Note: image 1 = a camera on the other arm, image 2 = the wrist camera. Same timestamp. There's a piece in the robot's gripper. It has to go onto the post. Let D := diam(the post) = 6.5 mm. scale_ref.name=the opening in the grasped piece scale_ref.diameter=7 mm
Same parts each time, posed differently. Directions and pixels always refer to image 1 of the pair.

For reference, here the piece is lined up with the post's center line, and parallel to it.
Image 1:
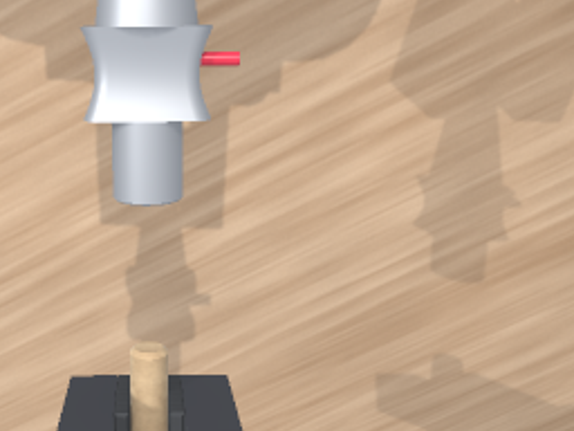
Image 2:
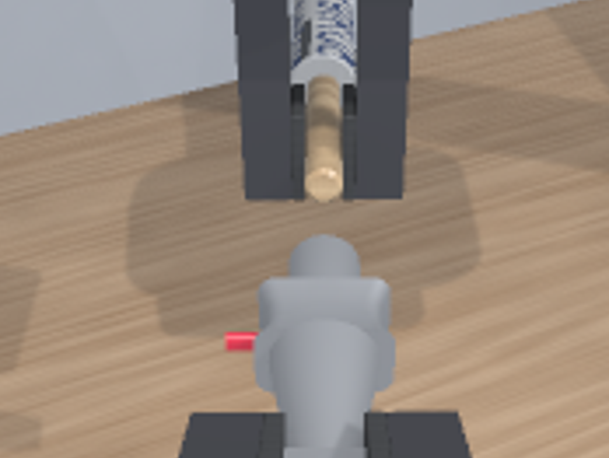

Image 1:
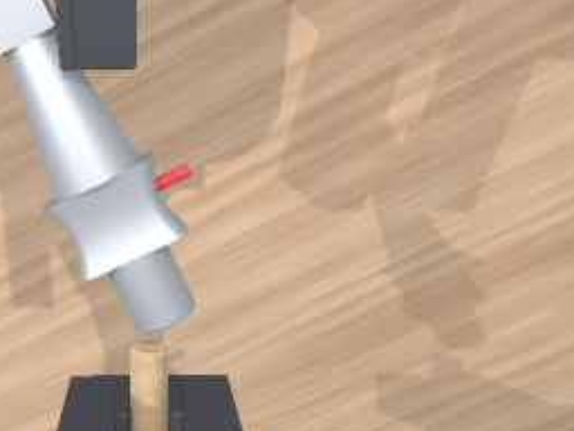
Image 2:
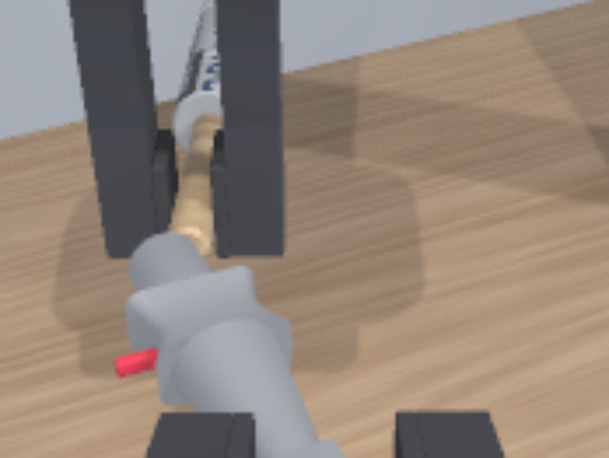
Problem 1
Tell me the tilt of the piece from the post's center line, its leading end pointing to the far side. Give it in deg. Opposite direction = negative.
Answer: -3.8
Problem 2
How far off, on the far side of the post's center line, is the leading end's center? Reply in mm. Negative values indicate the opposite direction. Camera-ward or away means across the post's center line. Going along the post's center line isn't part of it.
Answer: -0.6
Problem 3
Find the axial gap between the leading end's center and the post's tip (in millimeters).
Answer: 5.5

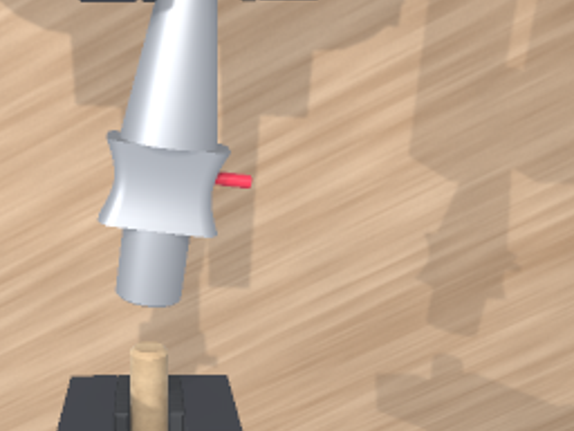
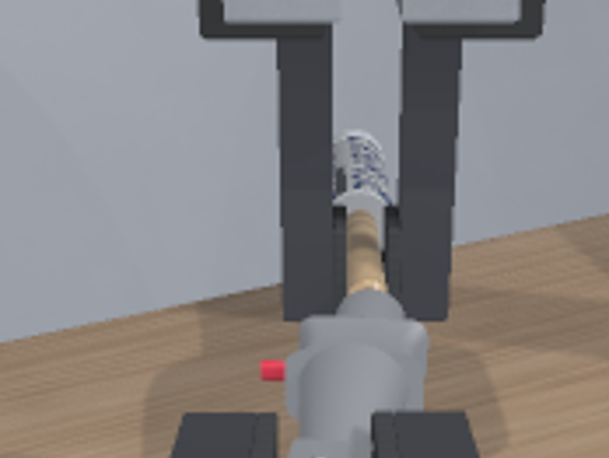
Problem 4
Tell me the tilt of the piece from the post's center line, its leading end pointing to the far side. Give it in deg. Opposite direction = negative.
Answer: -0.5
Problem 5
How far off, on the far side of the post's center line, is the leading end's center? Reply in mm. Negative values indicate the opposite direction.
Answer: -0.1
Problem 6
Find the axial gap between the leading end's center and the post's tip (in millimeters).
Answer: 9.2

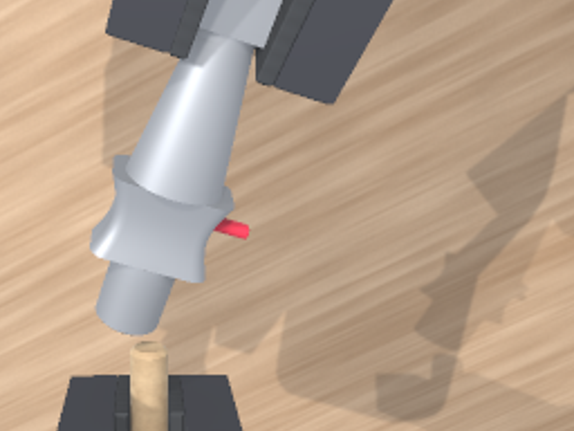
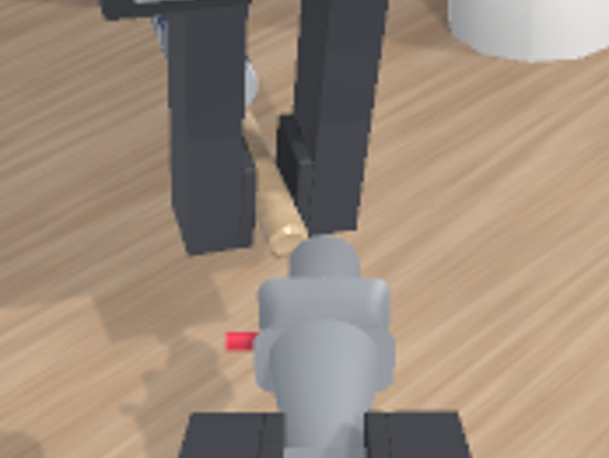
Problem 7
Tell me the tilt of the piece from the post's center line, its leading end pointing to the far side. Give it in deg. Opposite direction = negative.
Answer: 11.4
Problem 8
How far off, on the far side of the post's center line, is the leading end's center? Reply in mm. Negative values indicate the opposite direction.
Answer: 0.0
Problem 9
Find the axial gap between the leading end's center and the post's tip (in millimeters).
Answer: 5.5
